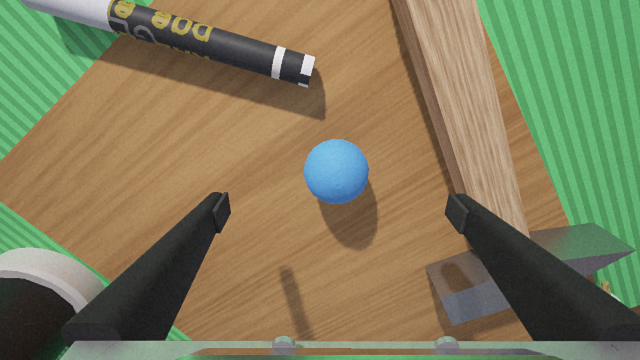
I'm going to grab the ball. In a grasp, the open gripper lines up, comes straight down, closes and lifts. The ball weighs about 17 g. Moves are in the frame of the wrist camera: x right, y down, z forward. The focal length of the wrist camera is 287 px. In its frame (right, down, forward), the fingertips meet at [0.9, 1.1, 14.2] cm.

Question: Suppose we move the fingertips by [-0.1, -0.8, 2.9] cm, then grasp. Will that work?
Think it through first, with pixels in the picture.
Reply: Open fingertips: [242, 185] and [422, 186]
Their height above the table: 2.1 cm
Way in: clear.
The fingers overlap it by 1.7 cm from their tips.
Width at the pads: 3.7 cm
Once gripped, the pads press on it about 15° from head-on.
Weight: about 17 g
Center of mass: [336, 171], 0.8 cm horizontally from the middle of where it's gripped
The pads can hold that.
Answer: Yes

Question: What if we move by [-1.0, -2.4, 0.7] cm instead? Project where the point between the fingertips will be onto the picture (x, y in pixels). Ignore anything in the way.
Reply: [318, 156]

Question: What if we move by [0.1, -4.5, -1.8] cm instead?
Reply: [343, 101]
